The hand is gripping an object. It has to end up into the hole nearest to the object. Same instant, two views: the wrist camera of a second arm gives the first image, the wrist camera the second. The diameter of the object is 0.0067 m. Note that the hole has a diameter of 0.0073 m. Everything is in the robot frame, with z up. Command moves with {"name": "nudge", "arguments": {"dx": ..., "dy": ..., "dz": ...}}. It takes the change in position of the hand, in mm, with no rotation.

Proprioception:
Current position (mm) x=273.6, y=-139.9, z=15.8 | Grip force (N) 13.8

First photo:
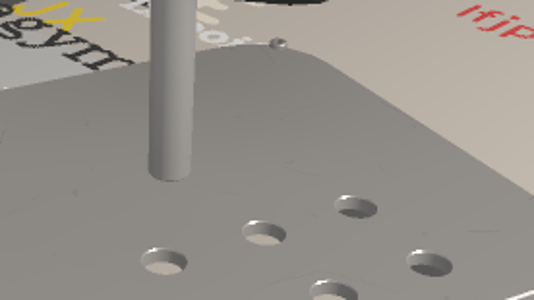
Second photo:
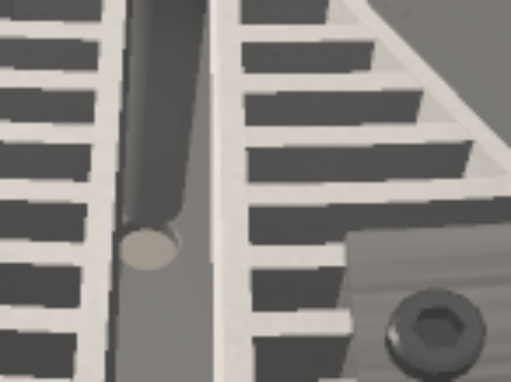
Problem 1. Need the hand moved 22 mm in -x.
{"name": "nudge", "arguments": {"dx": -22.0, "dy": 0.0, "dz": 0.0}}
